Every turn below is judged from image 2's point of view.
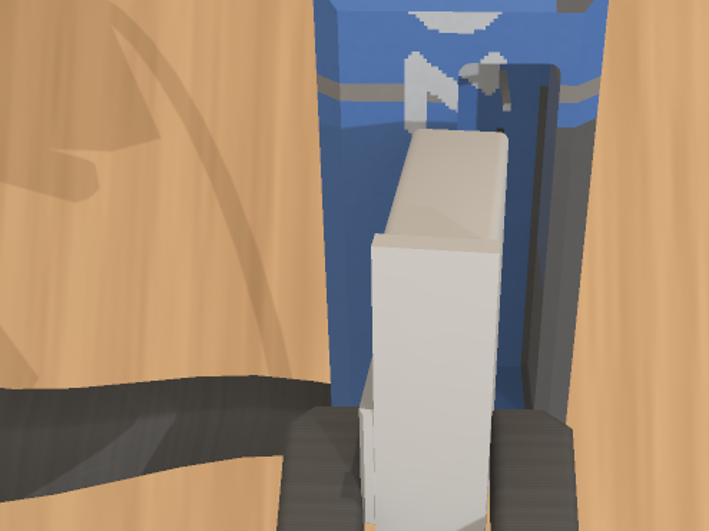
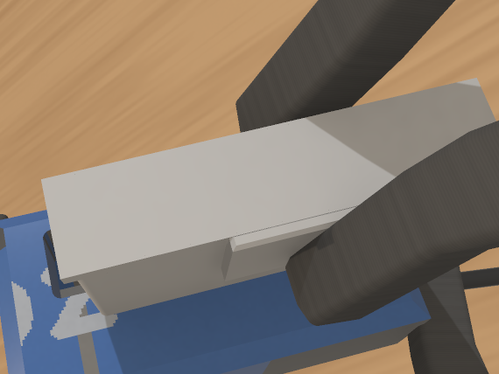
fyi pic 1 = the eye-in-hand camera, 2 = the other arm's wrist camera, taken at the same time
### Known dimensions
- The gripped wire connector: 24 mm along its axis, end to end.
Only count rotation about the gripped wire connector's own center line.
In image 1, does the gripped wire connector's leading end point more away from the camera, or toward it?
Away
